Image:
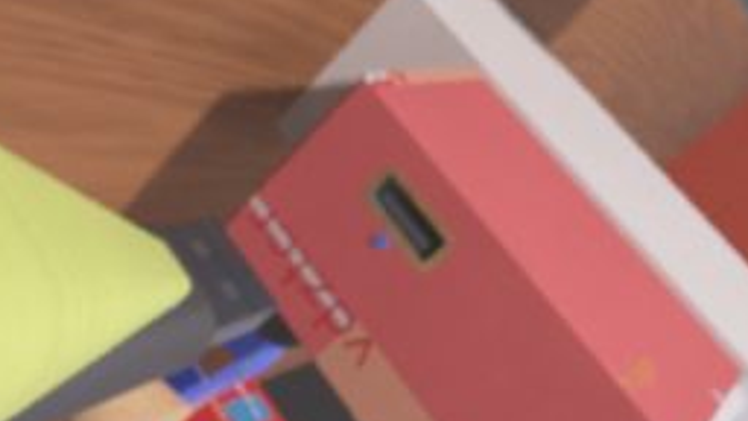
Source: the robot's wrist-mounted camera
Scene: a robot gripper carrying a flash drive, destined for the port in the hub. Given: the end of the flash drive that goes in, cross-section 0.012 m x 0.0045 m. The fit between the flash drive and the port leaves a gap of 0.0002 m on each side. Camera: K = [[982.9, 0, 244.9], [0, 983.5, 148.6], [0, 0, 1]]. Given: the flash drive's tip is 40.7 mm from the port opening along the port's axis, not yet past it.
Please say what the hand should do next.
It's lined up and straight, so slide it straight in.
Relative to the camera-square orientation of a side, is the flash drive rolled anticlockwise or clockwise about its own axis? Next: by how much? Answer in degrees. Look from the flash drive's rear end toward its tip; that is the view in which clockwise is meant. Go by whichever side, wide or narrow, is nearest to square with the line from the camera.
22° anticlockwise
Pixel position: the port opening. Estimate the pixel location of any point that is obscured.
(407, 218)
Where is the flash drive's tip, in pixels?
(235, 271)
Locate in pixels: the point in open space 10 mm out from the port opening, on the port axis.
(373, 229)
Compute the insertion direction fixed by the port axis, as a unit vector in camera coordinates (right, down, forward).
[0.58, -0.09, 0.81]
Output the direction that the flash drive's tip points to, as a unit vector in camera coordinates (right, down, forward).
[0.58, -0.09, 0.81]
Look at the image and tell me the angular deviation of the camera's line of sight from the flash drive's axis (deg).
38
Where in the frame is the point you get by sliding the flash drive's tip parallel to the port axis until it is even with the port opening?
(406, 216)
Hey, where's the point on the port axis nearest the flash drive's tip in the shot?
(235, 273)
